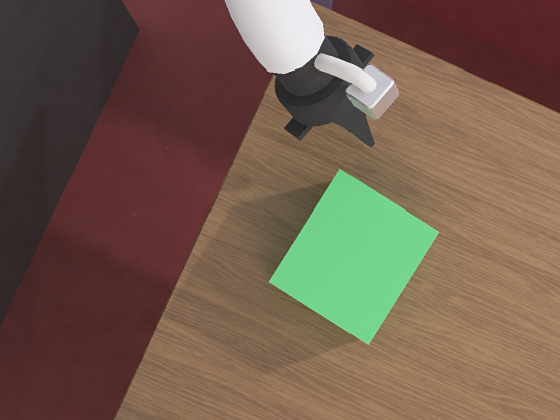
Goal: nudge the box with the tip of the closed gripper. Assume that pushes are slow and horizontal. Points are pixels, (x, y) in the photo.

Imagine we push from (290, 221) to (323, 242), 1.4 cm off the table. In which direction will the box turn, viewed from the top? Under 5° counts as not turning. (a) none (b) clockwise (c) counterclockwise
a

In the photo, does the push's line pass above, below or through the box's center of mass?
Through it
